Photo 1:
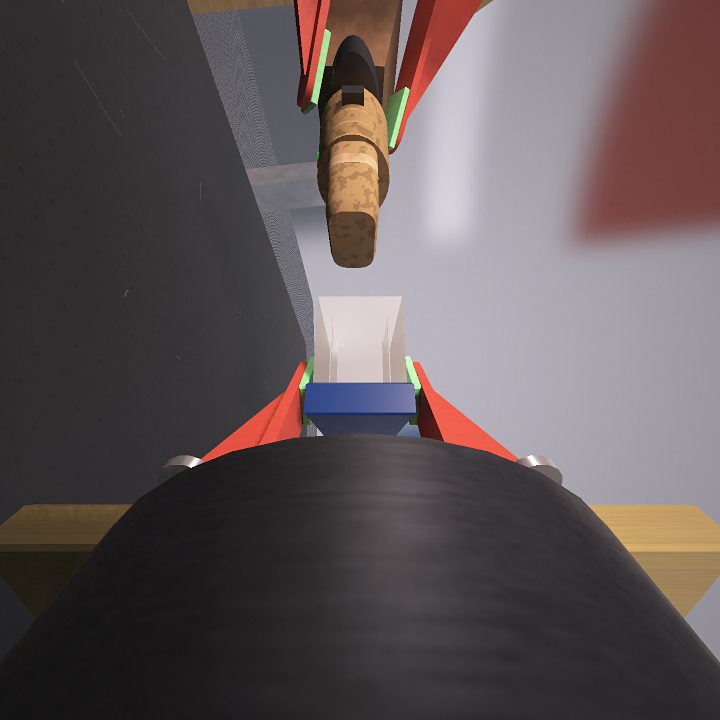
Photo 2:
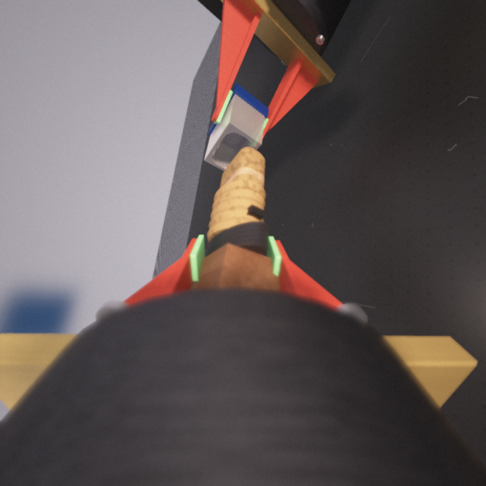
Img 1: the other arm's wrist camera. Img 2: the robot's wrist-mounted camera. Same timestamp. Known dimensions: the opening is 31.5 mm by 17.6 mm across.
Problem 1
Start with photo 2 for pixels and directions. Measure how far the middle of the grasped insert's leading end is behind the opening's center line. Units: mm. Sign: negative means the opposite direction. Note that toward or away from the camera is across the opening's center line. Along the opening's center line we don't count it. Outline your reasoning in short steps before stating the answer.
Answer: Photo 2: tip at (243, 165), opening at (230, 153)
Photo 1: tip at (352, 243), opening at (360, 327)
Let g be the gap along the axis, d the offset away from photo 2's camera, and s the offset to the right in photo 2
s ≈ 9.1 mm
In photo 2 it looks 4.7 mm out along the axis: 0.7 g + 0.71 d - 0.03 s = 4.7
In photo 1 it looks 27.3 mm out along the axis: 0.88 g - 0.43 d + 0.19 s = 27.3
Solving: g = 21.9 mm, d = -14.6 mm
So: -14.6
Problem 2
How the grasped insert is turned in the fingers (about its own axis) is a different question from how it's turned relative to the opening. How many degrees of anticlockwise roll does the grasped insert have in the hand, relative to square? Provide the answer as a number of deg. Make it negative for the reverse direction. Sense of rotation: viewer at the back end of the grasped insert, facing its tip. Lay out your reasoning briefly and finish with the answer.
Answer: Across its tip, its midline runs from (232, 159) to (252, 170)
Square in the fingers, that would run from (231, 164) to (255, 166)
So it's rolled about 31° clockwise
So: -31
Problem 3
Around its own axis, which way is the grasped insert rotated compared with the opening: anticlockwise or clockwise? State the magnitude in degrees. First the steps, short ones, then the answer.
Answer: Across its tip, its midline runs from (232, 159) to (252, 170)
Matched to the opening, that would run from (233, 159) to (252, 170)
So it's rolled about 0°
So: 0°
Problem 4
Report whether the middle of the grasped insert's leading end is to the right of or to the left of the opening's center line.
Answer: right
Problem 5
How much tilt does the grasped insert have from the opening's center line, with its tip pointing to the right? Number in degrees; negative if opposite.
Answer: -1
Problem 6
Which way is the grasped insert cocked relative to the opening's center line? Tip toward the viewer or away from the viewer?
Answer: away
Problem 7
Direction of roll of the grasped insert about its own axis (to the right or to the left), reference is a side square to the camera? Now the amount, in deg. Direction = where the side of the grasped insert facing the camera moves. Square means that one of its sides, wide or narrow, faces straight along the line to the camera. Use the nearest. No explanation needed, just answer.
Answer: right, 28°
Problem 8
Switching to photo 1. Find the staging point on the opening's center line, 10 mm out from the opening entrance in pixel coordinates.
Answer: (360, 303)
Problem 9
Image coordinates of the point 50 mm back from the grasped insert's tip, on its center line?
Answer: (354, 134)
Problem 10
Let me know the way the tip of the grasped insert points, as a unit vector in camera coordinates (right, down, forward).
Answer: [0.00, 0.95, -0.32]
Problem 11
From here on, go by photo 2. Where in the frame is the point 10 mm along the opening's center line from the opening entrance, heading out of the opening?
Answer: (228, 164)
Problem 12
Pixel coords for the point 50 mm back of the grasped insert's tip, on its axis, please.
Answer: (233, 241)
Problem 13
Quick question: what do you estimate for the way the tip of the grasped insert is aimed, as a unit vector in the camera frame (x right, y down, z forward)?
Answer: [0.09, -0.90, 0.42]
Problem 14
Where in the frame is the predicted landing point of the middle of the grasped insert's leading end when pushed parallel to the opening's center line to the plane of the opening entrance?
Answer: (247, 138)
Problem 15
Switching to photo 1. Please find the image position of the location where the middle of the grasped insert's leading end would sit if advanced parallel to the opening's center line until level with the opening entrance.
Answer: (352, 300)
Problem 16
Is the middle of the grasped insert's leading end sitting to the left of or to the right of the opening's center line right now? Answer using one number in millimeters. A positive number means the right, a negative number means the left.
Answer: -2.6
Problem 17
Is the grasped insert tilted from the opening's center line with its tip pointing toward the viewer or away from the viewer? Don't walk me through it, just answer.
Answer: away
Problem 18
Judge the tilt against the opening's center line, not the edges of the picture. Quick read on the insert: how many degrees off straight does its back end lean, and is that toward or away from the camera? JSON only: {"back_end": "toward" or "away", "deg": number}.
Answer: {"back_end": "toward", "deg": 3}
